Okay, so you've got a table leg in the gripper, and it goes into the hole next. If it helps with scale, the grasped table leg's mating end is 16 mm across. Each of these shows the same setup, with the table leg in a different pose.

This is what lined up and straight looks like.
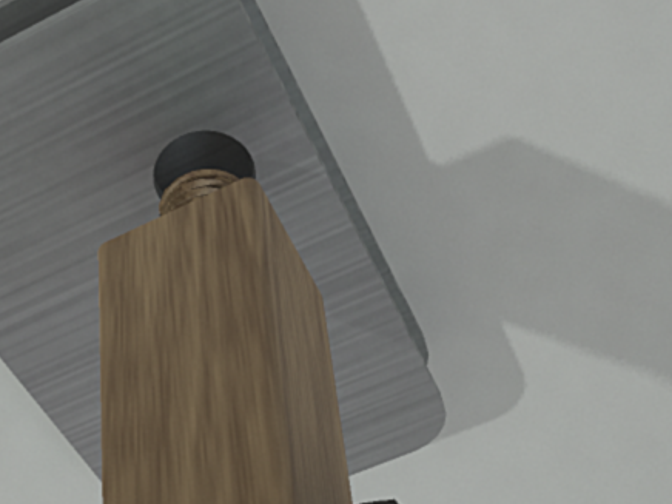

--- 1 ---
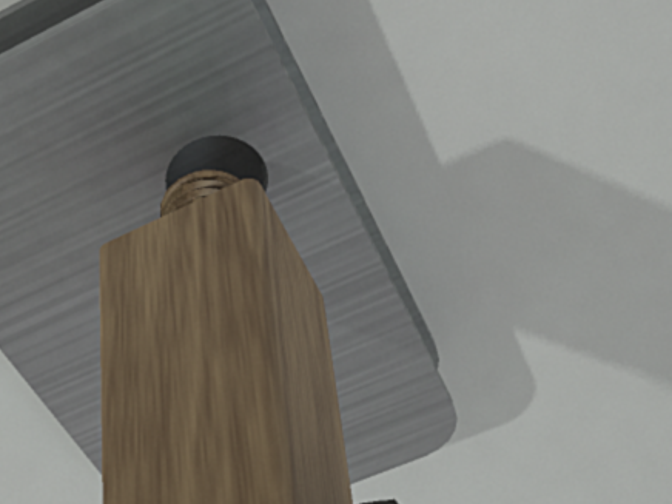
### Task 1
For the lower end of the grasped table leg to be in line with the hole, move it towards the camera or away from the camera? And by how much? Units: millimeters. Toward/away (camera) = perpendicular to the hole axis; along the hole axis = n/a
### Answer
0 mm
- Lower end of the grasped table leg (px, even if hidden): (208, 210)
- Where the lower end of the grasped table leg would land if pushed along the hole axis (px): (205, 180)
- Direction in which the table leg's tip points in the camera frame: [-0.04, -0.64, 0.77]
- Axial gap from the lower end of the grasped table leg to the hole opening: 9 mm
